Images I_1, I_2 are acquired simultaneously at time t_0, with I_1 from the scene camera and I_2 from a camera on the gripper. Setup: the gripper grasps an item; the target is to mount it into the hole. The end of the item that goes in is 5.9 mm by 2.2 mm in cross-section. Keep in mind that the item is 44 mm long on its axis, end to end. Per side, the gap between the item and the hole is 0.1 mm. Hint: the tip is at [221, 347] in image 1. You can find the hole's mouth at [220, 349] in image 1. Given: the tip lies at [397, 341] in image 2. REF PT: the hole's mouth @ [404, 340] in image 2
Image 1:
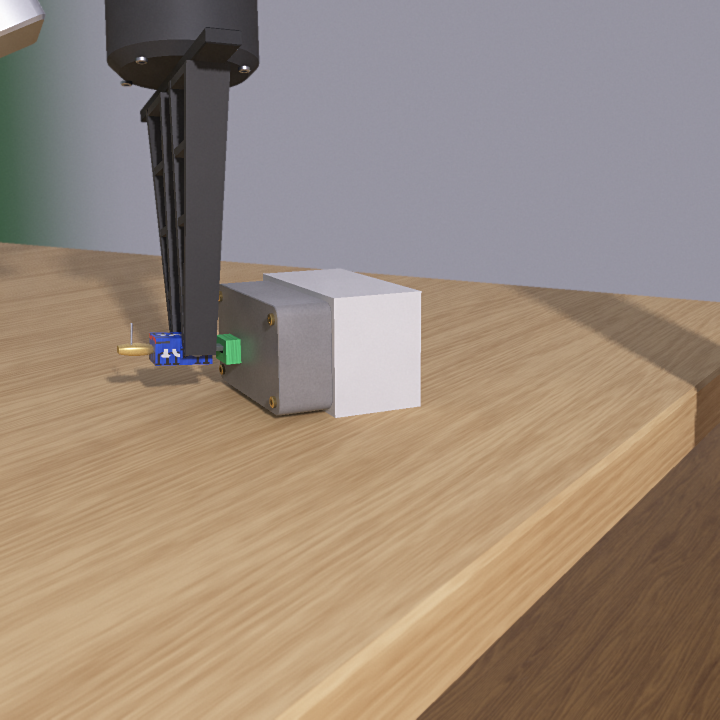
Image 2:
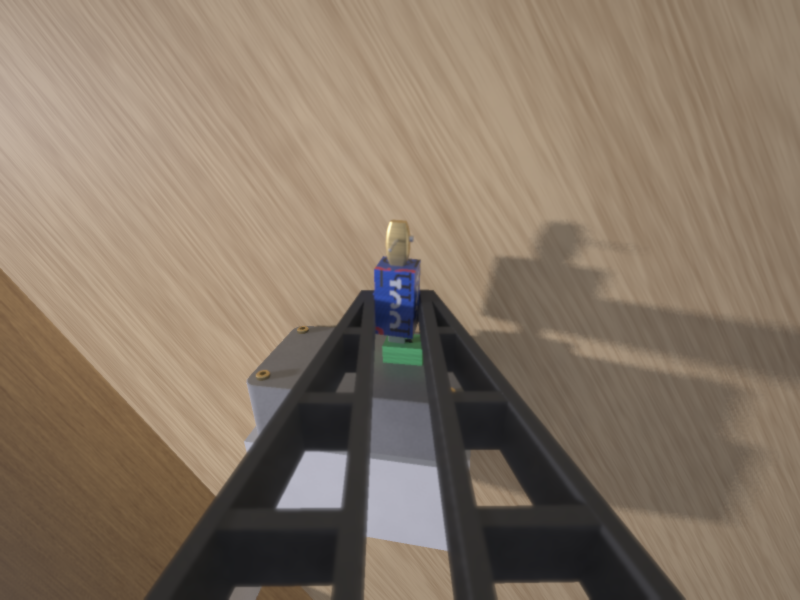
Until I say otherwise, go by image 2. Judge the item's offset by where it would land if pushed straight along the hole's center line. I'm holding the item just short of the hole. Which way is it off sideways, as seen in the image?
Left.
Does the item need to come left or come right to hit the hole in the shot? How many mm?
Right, 2.6 mm
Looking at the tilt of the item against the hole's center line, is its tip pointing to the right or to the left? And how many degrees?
Left, 2 degrees
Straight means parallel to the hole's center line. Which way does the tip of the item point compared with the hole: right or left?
Left
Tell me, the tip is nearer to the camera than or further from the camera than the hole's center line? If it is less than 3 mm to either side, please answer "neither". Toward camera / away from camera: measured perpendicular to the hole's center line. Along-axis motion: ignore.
neither
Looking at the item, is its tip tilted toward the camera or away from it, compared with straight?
away
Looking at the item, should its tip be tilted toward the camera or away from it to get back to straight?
toward
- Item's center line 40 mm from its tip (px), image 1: [127, 349]
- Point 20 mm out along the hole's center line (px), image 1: [175, 354]
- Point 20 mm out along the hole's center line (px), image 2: [403, 289]
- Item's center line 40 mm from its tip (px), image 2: [398, 233]
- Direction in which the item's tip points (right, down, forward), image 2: [0.00, 0.88, 0.47]
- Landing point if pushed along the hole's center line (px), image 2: [397, 342]
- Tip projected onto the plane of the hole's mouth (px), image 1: [222, 347]
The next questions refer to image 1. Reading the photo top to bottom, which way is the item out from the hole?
Toward the top
